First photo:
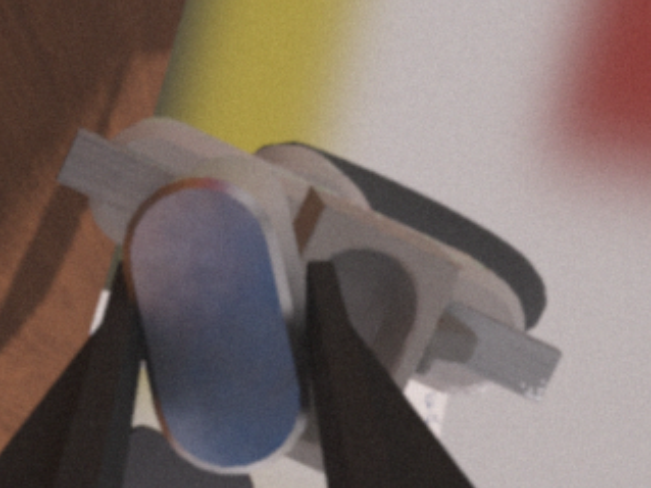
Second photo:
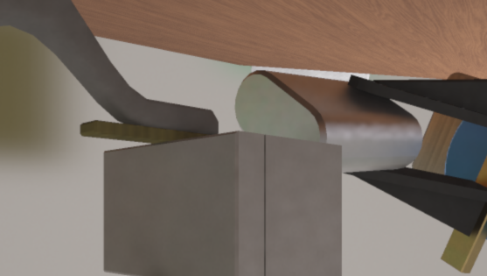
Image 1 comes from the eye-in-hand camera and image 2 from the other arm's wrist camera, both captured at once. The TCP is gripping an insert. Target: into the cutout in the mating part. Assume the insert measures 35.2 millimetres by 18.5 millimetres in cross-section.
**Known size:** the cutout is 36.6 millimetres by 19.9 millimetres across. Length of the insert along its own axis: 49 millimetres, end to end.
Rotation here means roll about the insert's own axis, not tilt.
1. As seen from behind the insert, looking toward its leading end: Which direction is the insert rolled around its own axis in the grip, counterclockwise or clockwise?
counterclockwise

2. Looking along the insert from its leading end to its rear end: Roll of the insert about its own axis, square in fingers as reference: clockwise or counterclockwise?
clockwise

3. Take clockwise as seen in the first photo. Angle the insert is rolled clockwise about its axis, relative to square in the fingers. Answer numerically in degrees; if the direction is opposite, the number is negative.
-13
